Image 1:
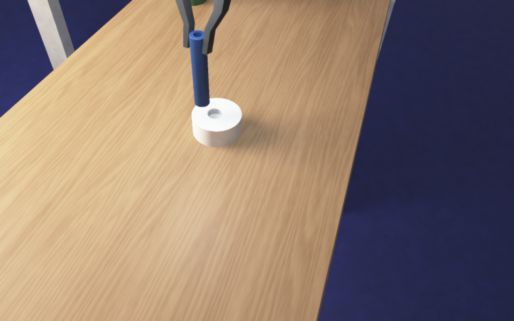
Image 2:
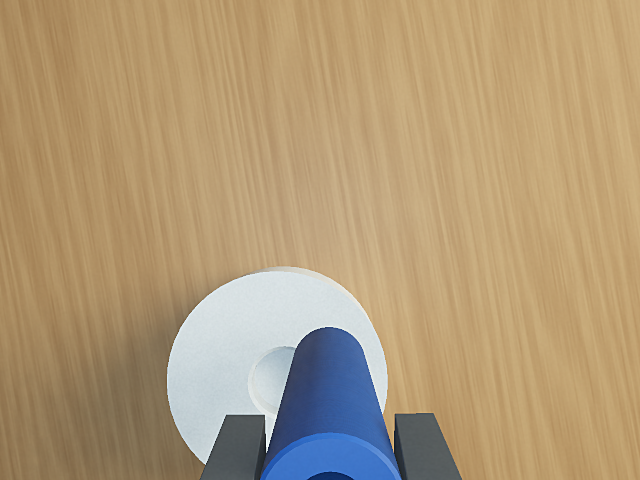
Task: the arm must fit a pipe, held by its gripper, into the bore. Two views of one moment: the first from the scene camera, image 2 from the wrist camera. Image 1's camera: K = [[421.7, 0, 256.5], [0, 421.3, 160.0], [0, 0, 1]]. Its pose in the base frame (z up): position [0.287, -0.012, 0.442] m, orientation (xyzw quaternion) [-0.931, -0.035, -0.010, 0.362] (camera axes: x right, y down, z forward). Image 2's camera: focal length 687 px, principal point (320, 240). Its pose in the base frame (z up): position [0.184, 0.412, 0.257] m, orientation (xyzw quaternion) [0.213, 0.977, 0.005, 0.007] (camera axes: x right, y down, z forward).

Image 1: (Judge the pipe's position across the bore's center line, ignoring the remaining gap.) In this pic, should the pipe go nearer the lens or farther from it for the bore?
Farther
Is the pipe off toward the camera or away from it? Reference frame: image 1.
toward
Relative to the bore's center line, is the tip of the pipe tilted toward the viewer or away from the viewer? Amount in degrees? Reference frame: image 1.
0°
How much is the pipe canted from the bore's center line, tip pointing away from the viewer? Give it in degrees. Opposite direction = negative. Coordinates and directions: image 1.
0
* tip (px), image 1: (202, 102)
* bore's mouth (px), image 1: (215, 113)
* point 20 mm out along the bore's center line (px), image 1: (215, 102)
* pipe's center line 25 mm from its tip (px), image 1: (201, 88)
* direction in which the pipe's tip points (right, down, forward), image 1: [-0.04, 0.67, 0.74]
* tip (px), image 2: (329, 363)
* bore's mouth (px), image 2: (285, 383)
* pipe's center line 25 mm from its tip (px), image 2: (329, 381)
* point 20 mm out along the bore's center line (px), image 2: (280, 398)
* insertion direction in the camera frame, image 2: [0.01, -0.01, 1.00]
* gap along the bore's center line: 22 mm
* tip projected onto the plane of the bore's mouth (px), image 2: (329, 350)
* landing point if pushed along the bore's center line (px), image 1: (202, 114)
